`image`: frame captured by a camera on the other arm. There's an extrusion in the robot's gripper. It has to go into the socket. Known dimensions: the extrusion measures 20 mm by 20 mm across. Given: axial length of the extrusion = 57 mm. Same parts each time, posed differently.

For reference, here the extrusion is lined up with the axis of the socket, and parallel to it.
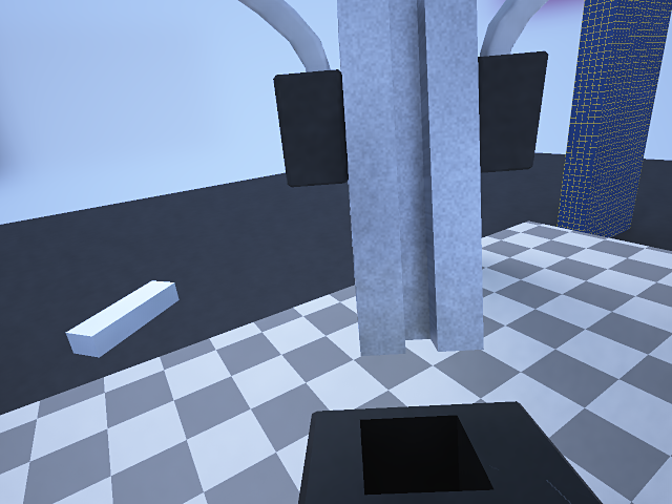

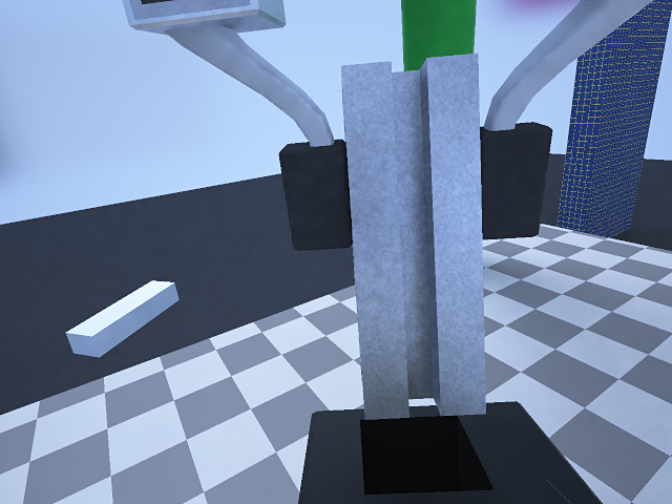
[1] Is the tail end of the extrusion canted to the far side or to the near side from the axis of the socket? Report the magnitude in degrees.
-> 0 deg

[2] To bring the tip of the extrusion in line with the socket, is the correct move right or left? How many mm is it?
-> left, 0.1 mm

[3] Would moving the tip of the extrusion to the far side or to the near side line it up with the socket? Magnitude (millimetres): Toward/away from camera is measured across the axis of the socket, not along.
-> far side, 0.4 mm
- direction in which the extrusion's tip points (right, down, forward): [0.07, 0.99, 0.14]
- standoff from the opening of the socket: 13.5 mm

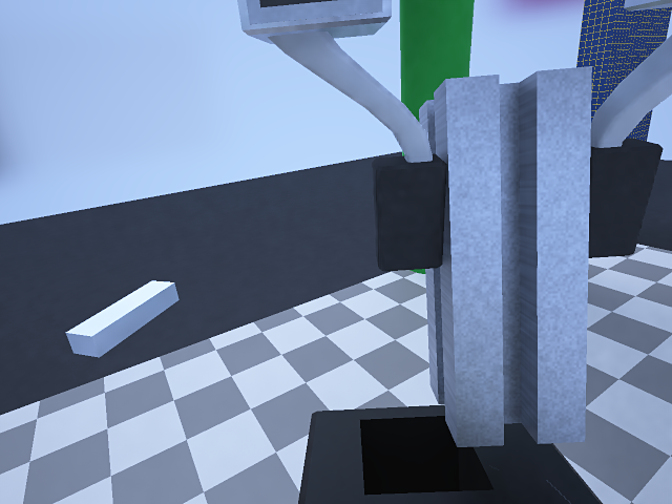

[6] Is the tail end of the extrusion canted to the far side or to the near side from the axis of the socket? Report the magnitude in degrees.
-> 0 deg

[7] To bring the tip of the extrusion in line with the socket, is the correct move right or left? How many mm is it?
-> left, 14.7 mm
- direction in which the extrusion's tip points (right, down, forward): [0.07, 0.99, 0.14]
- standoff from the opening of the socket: 9.7 mm

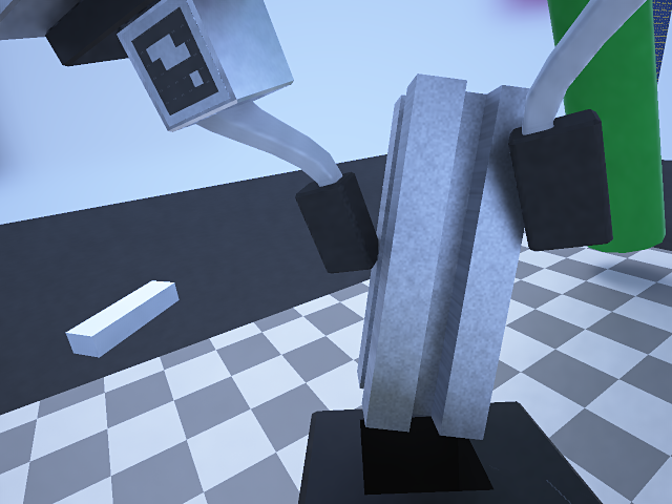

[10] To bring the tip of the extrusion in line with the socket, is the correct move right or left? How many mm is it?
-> right, 0.6 mm

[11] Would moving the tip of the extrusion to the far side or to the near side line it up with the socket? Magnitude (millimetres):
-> far side, 0.5 mm
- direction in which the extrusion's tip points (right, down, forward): [-0.12, 0.98, 0.15]
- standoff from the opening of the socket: 10.6 mm

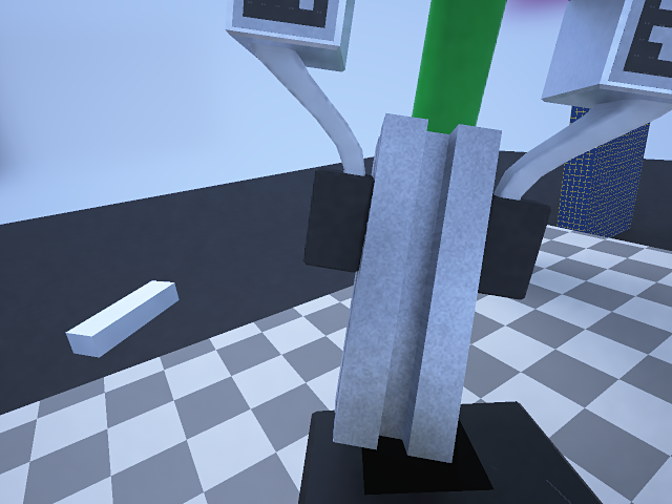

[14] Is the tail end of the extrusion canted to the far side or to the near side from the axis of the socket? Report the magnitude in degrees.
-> far side, 11 deg

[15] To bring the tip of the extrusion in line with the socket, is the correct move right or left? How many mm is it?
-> right, 5.9 mm

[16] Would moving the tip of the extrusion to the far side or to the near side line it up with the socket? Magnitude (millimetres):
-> far side, 2.1 mm
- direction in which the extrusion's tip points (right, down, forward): [-0.16, 0.99, -0.03]
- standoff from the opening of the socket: 6.3 mm

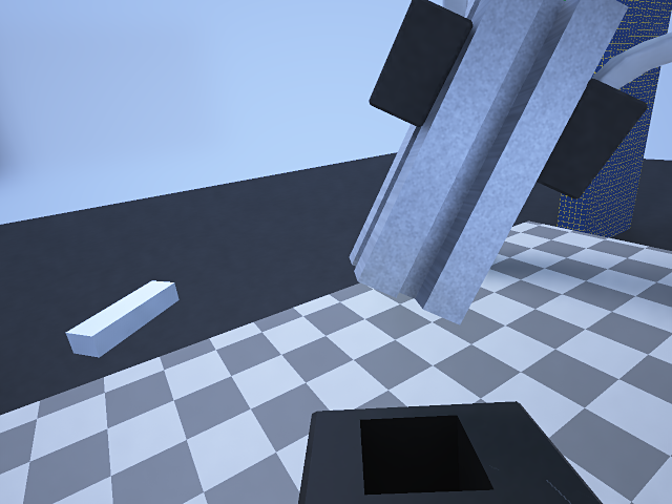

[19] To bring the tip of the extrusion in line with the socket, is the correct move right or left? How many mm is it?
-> right, 2.1 mm

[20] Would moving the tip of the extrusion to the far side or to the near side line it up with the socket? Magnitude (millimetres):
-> near side, 4.8 mm
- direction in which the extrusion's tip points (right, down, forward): [-0.41, 0.90, 0.16]
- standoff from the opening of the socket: 31.9 mm

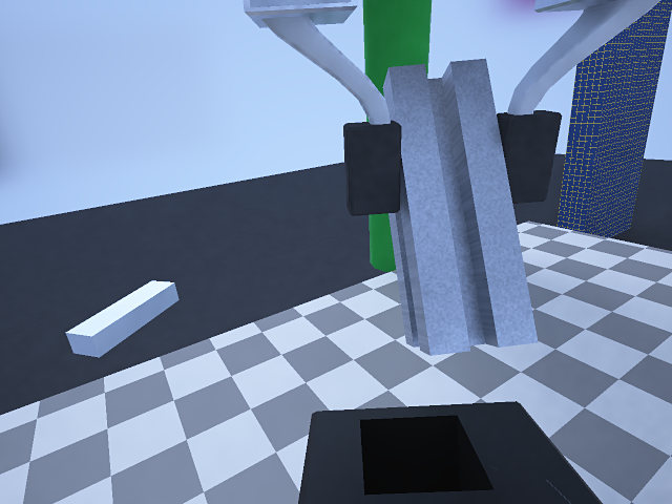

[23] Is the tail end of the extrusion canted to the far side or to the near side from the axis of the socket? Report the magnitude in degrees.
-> far side, 15 deg

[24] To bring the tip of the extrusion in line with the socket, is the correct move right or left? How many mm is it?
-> left, 10.0 mm

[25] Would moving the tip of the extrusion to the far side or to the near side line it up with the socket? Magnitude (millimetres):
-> near side, 8.9 mm
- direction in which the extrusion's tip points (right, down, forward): [0.11, 0.98, -0.14]
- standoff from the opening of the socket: 18.8 mm

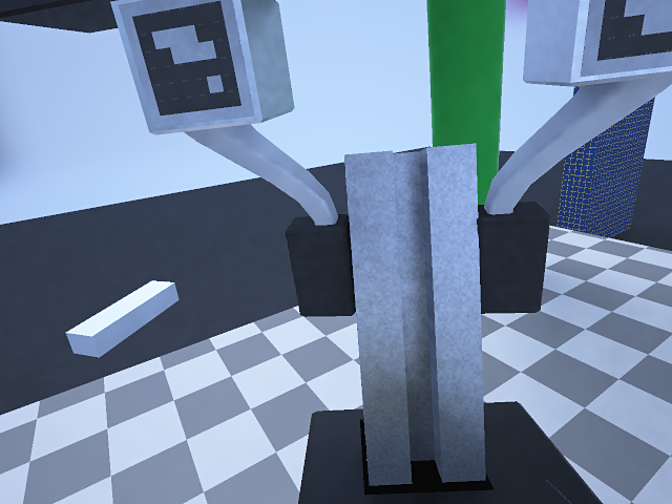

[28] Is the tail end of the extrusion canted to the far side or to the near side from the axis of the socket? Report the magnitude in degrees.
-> 0 deg

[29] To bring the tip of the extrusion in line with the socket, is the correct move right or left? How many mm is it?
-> right, 0.1 mm

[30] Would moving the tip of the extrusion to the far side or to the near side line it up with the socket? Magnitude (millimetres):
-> near side, 0.2 mm
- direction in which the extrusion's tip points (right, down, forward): [0.08, 0.99, 0.14]
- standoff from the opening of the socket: 0.8 mm
